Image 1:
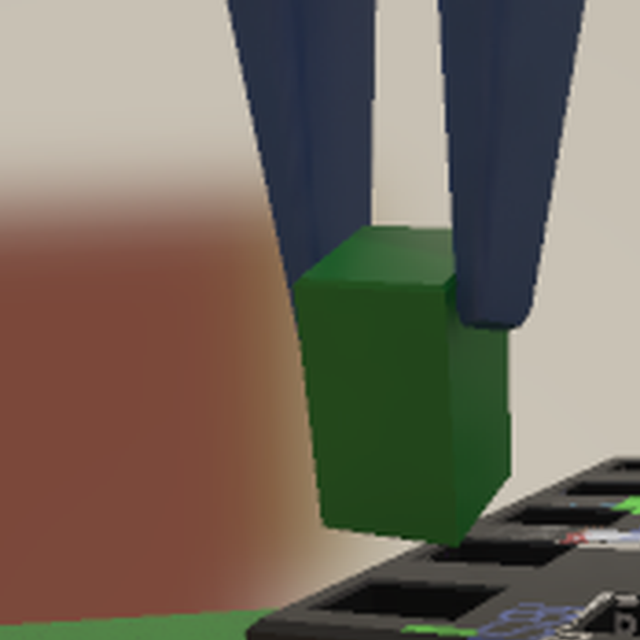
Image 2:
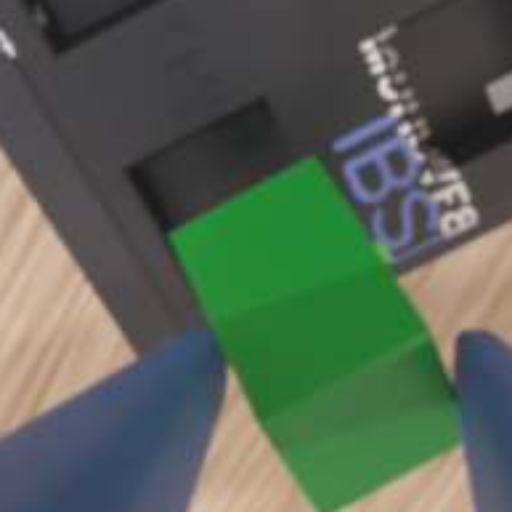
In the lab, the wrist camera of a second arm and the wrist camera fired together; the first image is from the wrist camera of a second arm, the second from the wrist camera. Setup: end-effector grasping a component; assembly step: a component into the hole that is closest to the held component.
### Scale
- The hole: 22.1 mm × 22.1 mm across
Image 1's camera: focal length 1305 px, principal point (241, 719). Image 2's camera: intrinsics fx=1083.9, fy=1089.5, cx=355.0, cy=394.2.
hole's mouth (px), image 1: (409, 597)
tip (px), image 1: (417, 504)
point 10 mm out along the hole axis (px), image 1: (408, 531)
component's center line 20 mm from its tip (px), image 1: (408, 373)
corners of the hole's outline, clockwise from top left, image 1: (310, 608), (372, 579), (504, 587), (451, 619)
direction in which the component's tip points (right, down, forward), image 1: [0.14, 0.78, 0.60]
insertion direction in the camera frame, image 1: [0.05, 0.95, 0.30]
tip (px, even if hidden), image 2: (268, 247)
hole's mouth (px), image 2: (232, 204)
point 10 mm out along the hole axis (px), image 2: (238, 227)
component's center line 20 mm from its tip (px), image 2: (322, 342)
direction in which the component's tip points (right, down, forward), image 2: [-0.38, -0.66, 0.65]
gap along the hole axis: 14 mm
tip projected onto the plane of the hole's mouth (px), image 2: (258, 212)
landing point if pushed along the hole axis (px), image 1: (418, 603)

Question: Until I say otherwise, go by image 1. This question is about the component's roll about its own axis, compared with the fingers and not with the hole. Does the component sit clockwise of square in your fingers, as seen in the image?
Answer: No

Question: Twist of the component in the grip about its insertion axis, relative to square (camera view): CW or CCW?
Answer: CCW

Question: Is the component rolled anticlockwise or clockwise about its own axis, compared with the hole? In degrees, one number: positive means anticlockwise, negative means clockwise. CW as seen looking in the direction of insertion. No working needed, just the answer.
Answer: -1.4

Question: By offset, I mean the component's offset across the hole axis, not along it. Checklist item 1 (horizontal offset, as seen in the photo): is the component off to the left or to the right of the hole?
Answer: Right

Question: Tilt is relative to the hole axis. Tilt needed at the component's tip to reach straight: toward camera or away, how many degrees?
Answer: Toward, 20.4°

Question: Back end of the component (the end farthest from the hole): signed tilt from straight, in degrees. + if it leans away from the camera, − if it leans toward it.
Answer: -20.4°

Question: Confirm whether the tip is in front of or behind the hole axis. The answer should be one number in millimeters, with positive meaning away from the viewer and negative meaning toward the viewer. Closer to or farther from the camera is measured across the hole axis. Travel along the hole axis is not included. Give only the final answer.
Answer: -4

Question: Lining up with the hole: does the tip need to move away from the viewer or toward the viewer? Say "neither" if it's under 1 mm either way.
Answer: away

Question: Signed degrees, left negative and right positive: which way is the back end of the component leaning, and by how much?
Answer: -3.3°

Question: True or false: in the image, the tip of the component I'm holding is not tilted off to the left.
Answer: True

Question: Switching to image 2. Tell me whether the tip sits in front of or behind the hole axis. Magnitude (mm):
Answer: behind, 2 mm
